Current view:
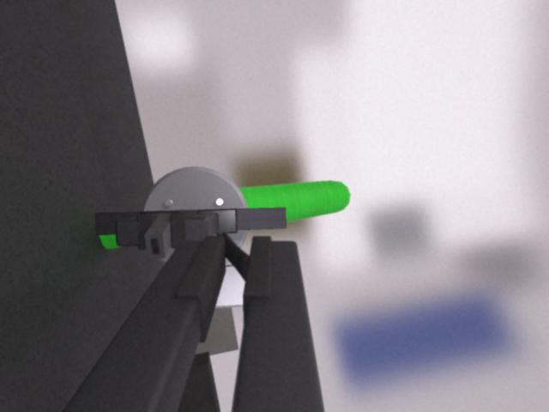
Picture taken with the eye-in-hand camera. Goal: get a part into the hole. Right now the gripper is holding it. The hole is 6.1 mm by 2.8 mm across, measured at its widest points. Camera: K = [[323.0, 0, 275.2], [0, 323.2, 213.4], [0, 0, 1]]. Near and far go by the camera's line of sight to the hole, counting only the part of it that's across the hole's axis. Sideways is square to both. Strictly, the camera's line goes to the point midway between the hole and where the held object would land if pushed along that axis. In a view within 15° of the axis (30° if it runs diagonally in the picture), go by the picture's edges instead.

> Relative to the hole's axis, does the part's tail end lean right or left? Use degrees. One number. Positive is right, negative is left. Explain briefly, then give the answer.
Tip at (219, 238)
20 mm back along its center line: (238, 259)
If it were straight, that would be at (216, 263)
The difference has a component of 19.8 px right
At about 3.26 px/mm, that's 19.8 / 3.26 = 6.1 mm
Its tail end leans asin(6.1 / 20) = 18° that way, so its tip points left
So: +18
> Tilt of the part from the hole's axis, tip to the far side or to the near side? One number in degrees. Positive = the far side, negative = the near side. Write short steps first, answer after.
Tip at (219, 238)
20 mm back along its center line: (238, 259)
If it were straight, that would be at (216, 263)
The difference has a component of 8.7 px to the near side
At about 3.02 px/mm, that's 8.7 / 3.02 = 2.9 mm
Its tail end leans asin(2.9 / 20) = 8° that way, so its tip points to the far side
So: +8
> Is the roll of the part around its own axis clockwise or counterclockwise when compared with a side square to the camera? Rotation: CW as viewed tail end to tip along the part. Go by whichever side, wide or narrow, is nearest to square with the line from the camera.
clockwise
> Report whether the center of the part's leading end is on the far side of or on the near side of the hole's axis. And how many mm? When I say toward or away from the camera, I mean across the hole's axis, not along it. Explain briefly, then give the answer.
Tip at (219, 238), hole at (155, 246)
Gap along the axis ≈ 0.8 mm
Pushed straight in, it lands at (219, 237)
Its miss has a component of 28.7 px to the near side
Scale that way ≈ 2.57 px/mm
Offset = 28.7 / 2.57 = 11.2 mm
So: near side, 11.2 mm
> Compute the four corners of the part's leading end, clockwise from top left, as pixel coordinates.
(216, 231), (221, 230), (222, 244), (217, 245)
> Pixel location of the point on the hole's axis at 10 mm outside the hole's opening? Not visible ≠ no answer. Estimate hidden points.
(147, 258)
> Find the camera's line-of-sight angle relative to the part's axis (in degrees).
26°
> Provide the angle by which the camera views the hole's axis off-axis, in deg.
27°
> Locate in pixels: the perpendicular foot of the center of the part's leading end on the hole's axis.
(154, 247)
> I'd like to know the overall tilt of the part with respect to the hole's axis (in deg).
20°
